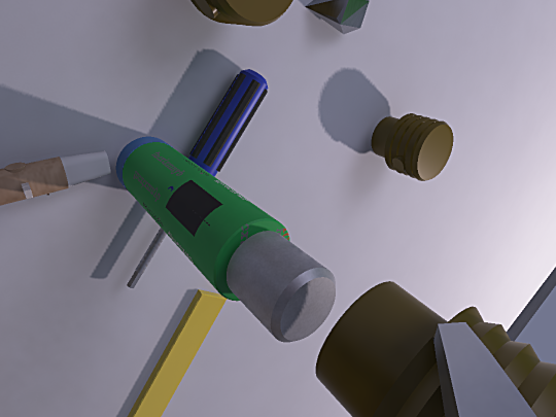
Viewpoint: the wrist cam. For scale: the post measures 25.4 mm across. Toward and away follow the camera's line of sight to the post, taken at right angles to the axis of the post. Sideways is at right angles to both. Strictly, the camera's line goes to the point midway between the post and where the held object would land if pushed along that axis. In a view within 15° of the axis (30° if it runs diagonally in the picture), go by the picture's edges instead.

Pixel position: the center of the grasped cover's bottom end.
[359, 331]

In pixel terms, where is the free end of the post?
[309, 309]

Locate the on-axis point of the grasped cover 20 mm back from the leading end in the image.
[421, 387]

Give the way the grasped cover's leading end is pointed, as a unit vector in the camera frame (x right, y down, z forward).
[-0.62, -0.43, 0.66]

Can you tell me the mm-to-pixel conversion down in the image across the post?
3.5

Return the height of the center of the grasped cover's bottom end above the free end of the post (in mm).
14.1 mm

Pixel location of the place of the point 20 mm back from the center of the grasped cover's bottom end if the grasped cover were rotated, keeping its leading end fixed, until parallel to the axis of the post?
[421, 382]

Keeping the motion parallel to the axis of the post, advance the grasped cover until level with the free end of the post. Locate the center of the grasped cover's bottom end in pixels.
[324, 302]

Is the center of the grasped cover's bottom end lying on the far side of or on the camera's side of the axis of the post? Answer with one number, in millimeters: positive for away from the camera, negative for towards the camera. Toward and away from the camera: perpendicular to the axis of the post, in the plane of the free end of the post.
4.1

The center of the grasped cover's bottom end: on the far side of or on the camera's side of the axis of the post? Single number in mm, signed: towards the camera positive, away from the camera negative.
-4.1

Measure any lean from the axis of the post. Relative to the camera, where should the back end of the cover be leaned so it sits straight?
Toward the camera

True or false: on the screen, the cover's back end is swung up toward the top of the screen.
False

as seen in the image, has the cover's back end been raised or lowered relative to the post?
it's been lowered.

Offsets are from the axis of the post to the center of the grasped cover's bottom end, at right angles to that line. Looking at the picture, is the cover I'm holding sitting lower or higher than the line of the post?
higher

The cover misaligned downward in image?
No

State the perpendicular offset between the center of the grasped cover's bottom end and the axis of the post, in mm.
6.0 mm
